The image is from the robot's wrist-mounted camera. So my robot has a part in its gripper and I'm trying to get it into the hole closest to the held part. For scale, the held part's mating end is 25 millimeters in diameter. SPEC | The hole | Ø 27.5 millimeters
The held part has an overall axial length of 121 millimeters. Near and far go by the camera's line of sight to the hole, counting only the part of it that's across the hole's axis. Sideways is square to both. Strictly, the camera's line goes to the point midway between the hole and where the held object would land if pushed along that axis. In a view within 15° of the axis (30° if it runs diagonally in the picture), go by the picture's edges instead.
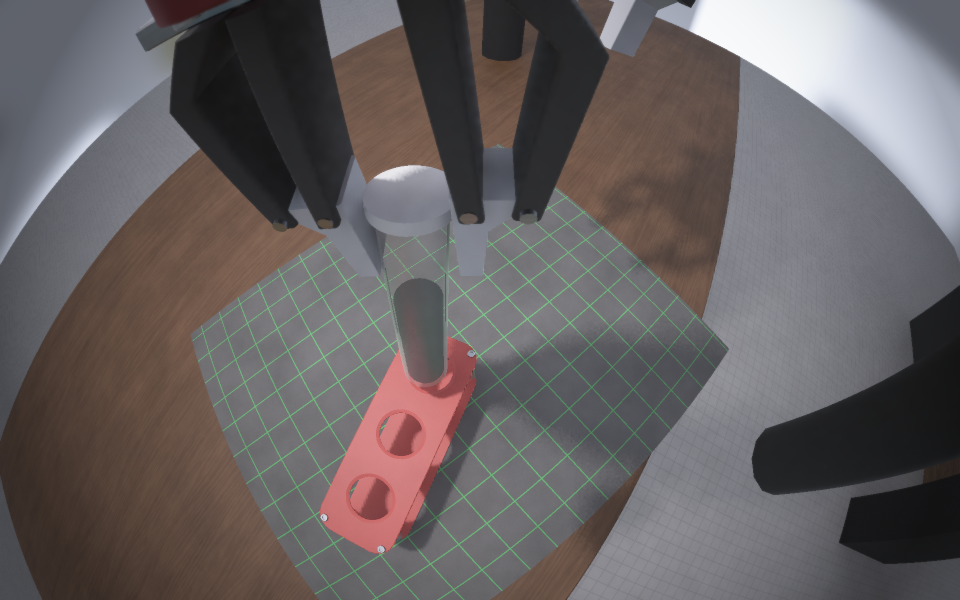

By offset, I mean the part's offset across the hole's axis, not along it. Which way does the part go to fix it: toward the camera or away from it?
Away from the camera, 4.8 mm.

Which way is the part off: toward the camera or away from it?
Toward the camera, 4.8 mm.

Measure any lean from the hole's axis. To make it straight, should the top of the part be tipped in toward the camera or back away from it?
It should be tipped 6 degrees in toward the camera.

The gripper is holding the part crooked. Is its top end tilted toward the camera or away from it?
away

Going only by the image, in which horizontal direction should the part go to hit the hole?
Rightward

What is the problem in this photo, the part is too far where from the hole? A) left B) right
A

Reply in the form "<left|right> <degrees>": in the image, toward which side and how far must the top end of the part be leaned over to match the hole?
left 7

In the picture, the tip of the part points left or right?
left

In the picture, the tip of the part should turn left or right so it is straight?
right
